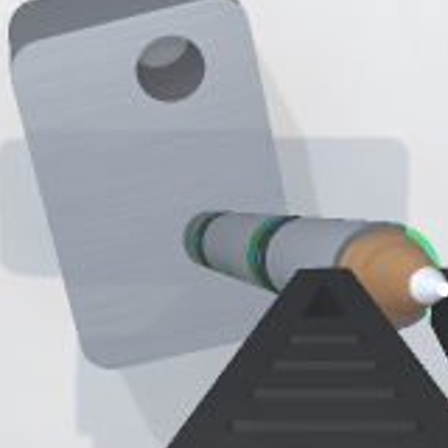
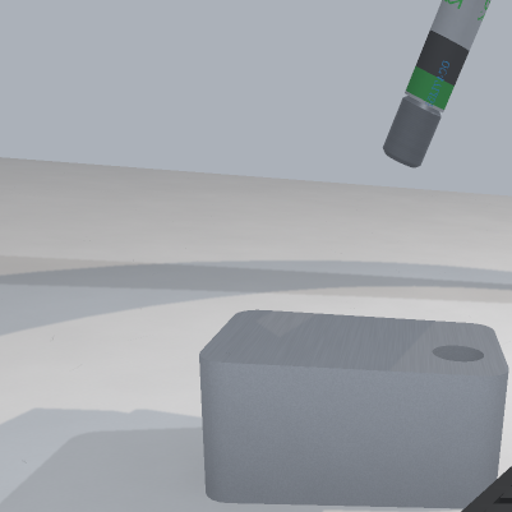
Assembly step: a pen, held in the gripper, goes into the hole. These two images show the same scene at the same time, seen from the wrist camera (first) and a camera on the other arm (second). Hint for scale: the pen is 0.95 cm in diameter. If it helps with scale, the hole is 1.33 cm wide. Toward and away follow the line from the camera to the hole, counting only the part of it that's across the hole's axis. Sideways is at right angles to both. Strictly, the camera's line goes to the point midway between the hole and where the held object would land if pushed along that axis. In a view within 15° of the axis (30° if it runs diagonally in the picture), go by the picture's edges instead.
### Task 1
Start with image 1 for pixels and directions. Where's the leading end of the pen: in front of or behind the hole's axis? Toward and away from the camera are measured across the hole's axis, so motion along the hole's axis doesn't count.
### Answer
Behind

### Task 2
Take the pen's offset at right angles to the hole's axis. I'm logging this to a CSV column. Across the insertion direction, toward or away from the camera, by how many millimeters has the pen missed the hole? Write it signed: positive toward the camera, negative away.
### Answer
-16.5

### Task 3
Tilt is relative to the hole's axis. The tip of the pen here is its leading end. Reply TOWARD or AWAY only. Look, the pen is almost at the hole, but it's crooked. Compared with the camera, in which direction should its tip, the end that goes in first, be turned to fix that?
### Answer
TOWARD
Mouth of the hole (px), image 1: (170, 69)
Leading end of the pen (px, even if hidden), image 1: (211, 239)
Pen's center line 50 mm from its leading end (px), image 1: (257, 249)
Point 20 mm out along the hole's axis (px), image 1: (182, 98)
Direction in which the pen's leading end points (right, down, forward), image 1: [0.03, 0.00, 1.00]
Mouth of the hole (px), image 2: (458, 353)
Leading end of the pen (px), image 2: (400, 160)
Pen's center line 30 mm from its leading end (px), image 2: (453, 31)
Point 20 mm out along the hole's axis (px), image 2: (464, 275)
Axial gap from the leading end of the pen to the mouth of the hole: 45.5 mm
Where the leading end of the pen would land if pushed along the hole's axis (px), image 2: (391, 347)
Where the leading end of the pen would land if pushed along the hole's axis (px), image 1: (179, 152)
